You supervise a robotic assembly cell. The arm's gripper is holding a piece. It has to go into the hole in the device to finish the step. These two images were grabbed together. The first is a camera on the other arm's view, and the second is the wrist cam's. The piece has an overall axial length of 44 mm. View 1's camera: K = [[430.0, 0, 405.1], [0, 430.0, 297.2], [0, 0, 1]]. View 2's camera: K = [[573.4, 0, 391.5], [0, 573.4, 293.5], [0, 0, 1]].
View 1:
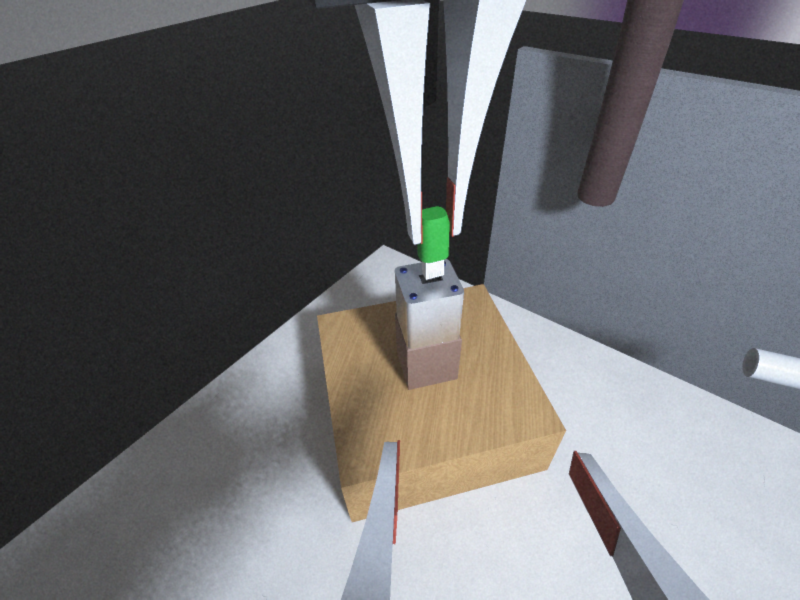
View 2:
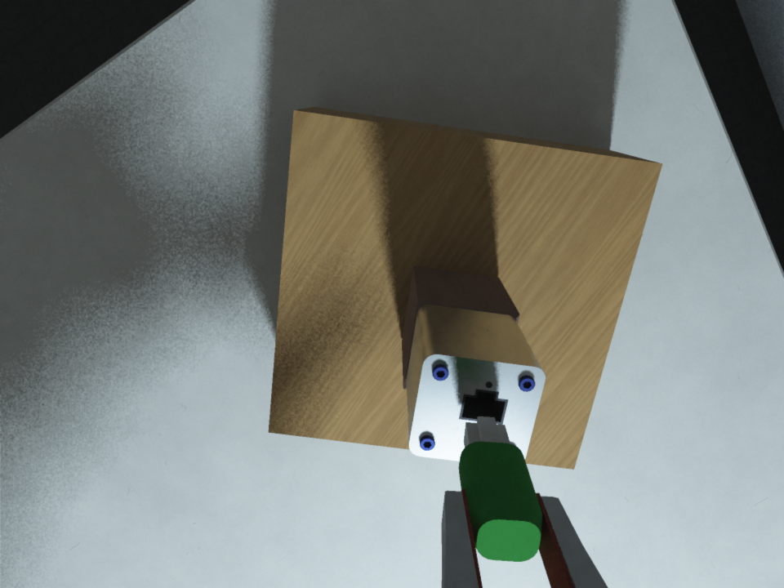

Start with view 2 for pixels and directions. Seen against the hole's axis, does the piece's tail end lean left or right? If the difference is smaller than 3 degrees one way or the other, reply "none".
none
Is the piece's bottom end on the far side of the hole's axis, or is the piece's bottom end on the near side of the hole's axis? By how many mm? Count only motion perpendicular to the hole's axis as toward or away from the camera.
far side, 3.7 mm
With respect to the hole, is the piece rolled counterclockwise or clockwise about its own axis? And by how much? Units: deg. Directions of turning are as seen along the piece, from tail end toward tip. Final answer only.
counterclockwise, 4 degrees
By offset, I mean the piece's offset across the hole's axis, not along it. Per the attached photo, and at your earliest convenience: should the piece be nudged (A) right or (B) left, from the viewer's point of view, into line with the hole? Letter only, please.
A
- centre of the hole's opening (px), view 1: (430, 277)
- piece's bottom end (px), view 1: (433, 274)
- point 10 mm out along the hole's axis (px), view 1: (431, 265)
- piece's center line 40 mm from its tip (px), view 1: (433, 219)
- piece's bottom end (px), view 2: (483, 432)
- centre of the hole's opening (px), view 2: (483, 409)
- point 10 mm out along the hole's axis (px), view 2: (488, 427)
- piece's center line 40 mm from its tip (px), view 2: (505, 528)
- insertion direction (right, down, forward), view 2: [0.00, -0.33, 0.94]
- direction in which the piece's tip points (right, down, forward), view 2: [0.03, -0.33, 0.95]
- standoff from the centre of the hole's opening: 6.4 mm
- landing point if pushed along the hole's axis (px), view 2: (480, 420)
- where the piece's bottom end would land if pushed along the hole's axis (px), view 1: (432, 282)
